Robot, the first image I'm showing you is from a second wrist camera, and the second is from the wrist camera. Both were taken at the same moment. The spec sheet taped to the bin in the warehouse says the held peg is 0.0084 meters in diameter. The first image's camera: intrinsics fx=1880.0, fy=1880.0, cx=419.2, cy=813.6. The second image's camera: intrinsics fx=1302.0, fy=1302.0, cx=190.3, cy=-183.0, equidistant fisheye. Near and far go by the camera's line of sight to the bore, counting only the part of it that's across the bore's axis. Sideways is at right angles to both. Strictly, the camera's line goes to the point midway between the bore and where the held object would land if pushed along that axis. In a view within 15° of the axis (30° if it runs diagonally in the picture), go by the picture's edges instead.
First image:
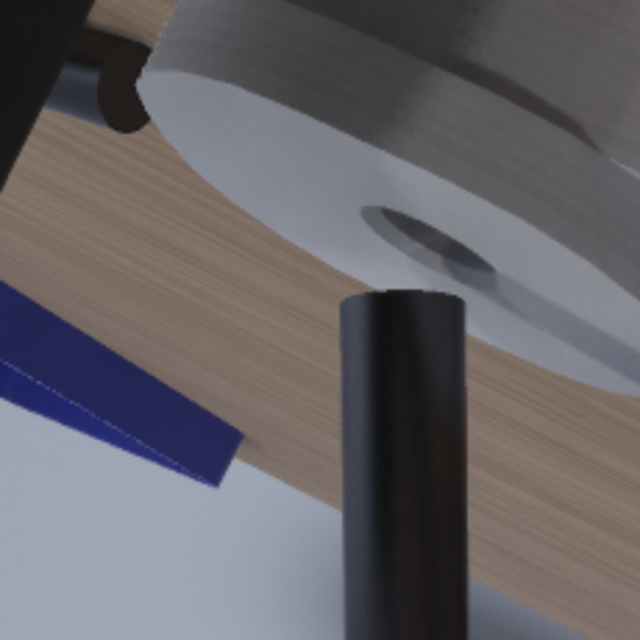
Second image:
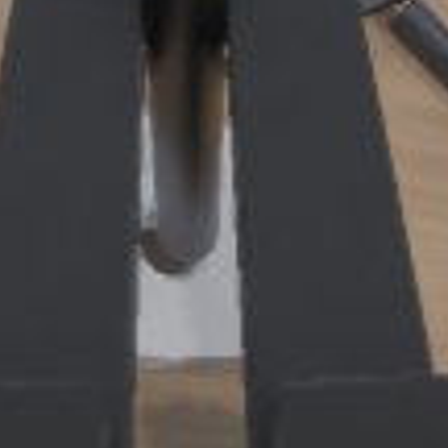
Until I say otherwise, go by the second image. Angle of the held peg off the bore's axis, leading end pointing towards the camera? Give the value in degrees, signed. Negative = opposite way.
-22
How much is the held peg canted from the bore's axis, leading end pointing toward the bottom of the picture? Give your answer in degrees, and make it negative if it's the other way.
+18
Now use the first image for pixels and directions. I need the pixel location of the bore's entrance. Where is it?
[432, 249]
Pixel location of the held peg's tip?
[402, 304]
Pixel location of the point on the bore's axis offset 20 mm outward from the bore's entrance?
[296, 520]
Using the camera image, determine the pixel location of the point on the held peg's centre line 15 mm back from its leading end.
[405, 532]
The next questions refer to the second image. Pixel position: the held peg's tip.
[187, 233]
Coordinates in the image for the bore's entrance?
[173, 243]
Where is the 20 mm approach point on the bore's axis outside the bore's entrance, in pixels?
[245, 190]
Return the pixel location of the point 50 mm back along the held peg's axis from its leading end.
[185, 48]
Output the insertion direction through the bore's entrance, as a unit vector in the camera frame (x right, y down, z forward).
[-0.46, 0.58, 0.67]
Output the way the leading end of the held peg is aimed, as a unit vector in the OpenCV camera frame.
[0.00, 0.65, 0.76]
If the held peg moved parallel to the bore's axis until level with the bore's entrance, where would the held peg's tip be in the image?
[174, 243]
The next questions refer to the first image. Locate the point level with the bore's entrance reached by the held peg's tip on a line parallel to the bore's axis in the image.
[430, 248]
